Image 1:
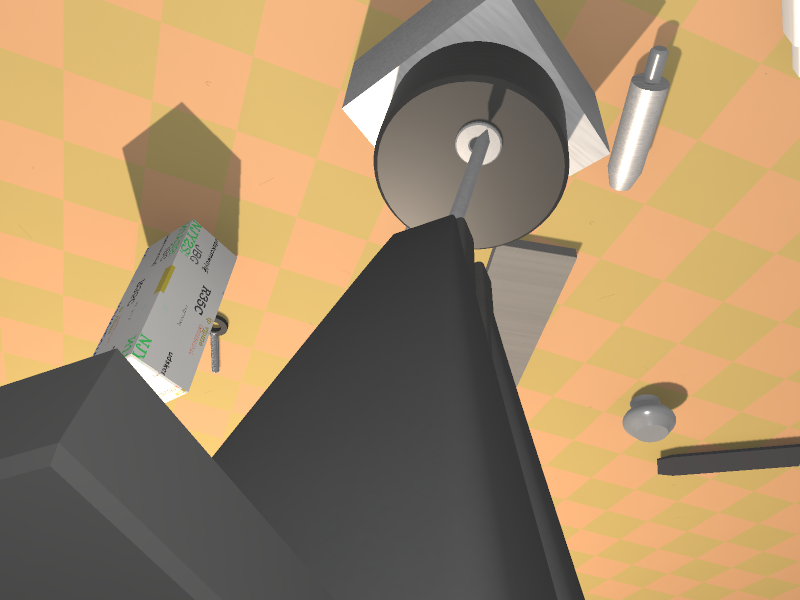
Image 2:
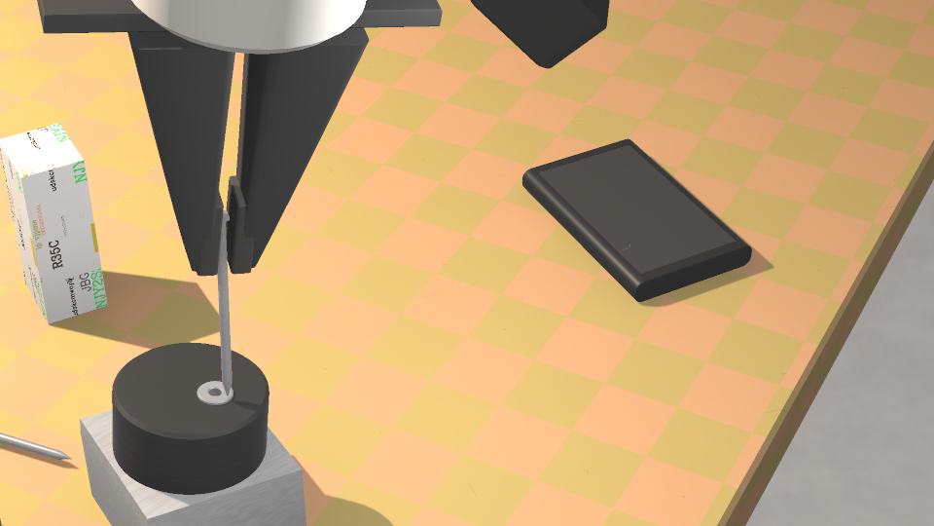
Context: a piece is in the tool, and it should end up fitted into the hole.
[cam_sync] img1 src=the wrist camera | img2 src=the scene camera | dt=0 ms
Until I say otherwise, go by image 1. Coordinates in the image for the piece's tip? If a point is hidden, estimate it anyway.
(486, 130)
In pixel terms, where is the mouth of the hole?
(478, 145)
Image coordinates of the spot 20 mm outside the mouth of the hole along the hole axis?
(473, 184)
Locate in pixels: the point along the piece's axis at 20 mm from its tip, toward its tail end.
(471, 175)
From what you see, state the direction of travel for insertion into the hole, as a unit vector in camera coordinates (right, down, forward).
[0.15, -0.64, 0.75]
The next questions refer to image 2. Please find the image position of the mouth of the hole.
(215, 391)
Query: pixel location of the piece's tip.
(227, 395)
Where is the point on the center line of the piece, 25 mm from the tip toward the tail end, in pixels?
(224, 329)
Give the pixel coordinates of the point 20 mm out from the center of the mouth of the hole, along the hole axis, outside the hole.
(216, 343)
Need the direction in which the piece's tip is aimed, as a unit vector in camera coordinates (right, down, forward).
[-0.02, 0.90, 0.44]
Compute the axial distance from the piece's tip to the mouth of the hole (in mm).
1
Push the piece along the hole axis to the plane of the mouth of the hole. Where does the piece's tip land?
(227, 396)
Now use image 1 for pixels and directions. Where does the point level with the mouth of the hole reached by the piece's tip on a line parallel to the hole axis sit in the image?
(486, 129)
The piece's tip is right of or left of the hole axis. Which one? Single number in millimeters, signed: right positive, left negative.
2
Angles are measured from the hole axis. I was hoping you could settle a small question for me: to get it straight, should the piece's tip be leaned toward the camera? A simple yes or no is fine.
No
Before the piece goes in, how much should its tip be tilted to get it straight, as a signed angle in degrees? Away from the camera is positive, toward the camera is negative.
+6°
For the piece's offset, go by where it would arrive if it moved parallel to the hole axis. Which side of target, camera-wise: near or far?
Near.
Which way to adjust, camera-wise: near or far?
Far.
